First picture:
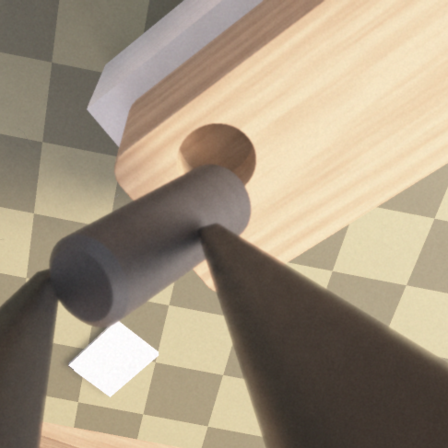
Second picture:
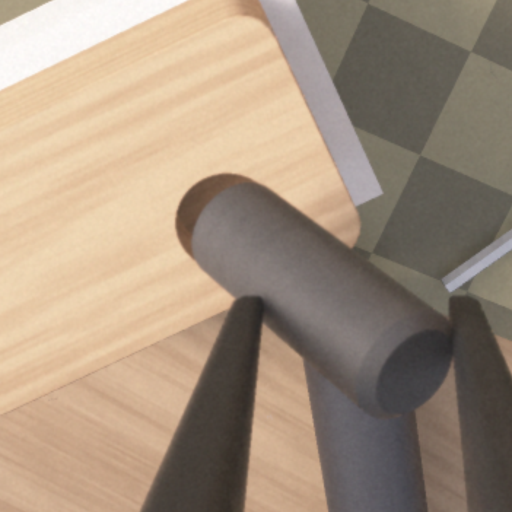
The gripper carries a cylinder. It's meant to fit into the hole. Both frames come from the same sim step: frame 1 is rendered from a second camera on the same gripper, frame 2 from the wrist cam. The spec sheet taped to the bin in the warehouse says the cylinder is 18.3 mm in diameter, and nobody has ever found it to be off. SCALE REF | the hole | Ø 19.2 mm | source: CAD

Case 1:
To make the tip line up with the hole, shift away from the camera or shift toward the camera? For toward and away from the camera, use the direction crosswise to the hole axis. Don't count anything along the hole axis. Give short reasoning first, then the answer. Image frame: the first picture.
The first picture: tip at (219, 201), hole at (216, 161)
The second picture: tip at (232, 226), hole at (227, 223)
Let g be the gap along the axis, d the offset away from the first picture's camera, and s the offset to the right in the first picture
s ≈ 0.3 mm
In the first picture it looks 8.9 mm out along the axis: 0.37 g + 0.93 d = 8.9
In the second picture it looks 0.7 mm out along the axis: 0.32 g - 0.91 d - 0.26 s = 0.7
Solving: g = 13.9 mm, d = 4.0 mm
Answer: Toward
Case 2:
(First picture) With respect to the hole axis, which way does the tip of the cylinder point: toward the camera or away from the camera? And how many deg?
6° away
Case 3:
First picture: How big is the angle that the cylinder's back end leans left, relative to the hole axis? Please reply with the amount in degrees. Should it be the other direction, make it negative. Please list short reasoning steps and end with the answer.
Tip at (219, 201)
50 mm back along its center line: (83, 284)
If it were straight, that would be at (223, 320)
The difference has a component of 140.4 px left
At about 5.64 px/mm, that's 140.4 / 5.64 = 24.9 mm
Its back end leans asin(24.9 / 50) = 30° that way, so its tip points right
Answer: +30
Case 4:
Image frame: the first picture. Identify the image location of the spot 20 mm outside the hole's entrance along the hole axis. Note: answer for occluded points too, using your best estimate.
(217, 195)
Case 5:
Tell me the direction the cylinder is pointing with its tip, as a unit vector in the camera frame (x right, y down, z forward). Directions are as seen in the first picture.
[0.57, -0.38, 0.73]
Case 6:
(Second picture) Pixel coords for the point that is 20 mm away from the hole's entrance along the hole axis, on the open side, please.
(232, 260)
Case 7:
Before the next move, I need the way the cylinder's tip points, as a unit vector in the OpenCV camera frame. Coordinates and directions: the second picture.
[-0.59, -0.47, 0.66]
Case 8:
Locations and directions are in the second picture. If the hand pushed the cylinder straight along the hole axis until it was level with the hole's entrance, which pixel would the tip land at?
(228, 201)
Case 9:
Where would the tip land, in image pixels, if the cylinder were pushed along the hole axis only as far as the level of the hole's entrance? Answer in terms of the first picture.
(218, 177)
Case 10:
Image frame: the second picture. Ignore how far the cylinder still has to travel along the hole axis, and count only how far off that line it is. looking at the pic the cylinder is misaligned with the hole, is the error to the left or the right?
to the right
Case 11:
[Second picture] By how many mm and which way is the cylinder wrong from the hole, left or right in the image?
0.8 mm right
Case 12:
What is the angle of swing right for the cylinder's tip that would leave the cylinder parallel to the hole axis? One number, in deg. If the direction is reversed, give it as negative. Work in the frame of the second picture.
+27
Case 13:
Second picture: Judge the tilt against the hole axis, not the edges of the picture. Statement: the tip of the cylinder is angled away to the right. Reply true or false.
false
